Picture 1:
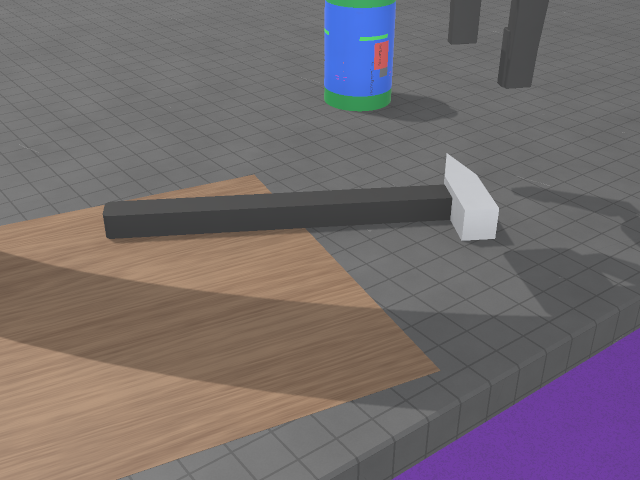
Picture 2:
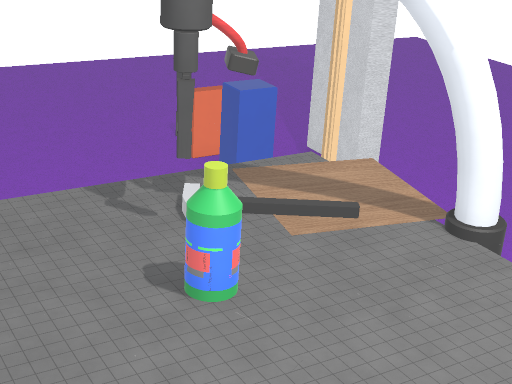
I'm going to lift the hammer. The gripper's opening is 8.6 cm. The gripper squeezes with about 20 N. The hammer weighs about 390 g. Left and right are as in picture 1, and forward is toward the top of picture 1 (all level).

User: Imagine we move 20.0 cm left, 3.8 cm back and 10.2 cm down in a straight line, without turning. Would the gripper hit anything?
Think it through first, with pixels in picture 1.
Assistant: Path of the gripper's tip: [486, 61] to [202, 214]
Height above the table: 10.8 cm to 0.6 cm
Nothing is in the way.
Answer: No.
